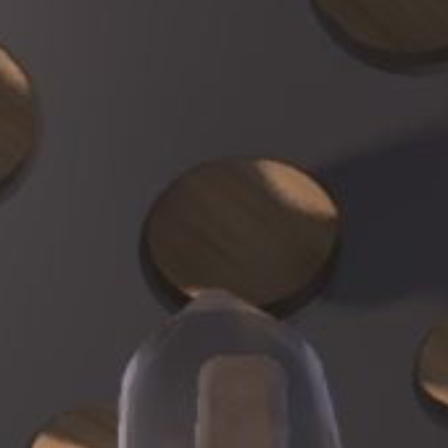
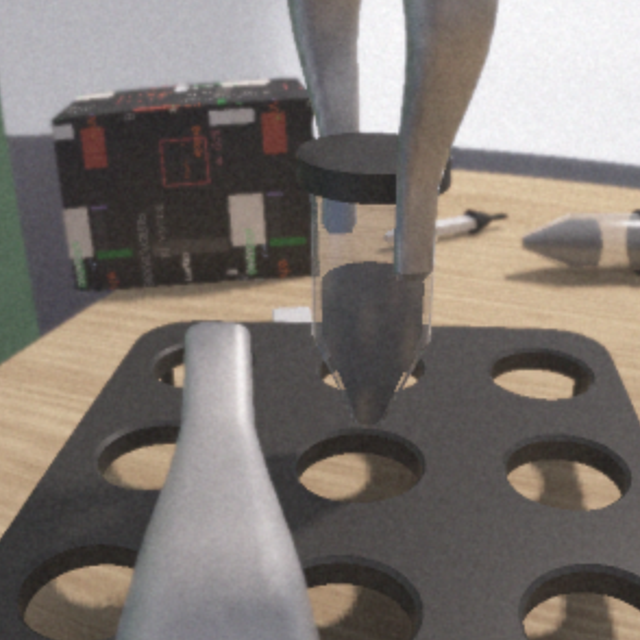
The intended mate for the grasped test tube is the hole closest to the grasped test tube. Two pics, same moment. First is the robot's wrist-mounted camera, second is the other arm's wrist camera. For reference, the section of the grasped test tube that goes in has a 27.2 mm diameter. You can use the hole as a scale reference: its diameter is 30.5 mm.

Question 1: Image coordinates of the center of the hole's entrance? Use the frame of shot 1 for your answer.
(245,250)
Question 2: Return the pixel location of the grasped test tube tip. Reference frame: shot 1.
(215,308)
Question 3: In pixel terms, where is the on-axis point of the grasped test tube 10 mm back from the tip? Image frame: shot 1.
(218,342)
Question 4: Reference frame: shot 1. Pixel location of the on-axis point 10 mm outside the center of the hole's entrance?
(249,284)
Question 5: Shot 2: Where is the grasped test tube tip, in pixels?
(368,421)
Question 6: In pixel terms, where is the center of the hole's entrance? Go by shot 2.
(358,462)
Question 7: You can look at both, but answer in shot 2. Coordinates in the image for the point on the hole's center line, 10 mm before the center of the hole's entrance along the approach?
(359,427)
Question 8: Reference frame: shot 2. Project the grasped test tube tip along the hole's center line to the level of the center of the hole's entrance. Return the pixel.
(368,446)
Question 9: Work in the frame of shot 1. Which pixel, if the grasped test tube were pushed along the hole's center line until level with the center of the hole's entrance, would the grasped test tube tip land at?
(213,282)
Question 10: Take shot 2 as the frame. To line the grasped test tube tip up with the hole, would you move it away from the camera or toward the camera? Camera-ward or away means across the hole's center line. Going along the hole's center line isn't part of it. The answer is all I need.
Toward
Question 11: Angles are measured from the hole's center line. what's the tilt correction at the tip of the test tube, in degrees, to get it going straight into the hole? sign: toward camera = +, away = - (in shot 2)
+4°
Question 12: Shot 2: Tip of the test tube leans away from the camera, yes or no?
Yes
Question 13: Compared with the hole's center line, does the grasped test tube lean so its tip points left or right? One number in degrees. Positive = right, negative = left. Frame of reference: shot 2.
-1
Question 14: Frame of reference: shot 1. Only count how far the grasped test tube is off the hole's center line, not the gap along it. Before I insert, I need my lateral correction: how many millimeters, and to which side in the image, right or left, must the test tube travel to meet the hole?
5.5 mm, right
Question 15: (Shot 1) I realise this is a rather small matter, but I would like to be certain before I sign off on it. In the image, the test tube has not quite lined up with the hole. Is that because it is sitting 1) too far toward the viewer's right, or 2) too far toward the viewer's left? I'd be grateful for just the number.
2
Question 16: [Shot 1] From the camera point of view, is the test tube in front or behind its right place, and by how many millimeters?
Behind, 5.2 mm
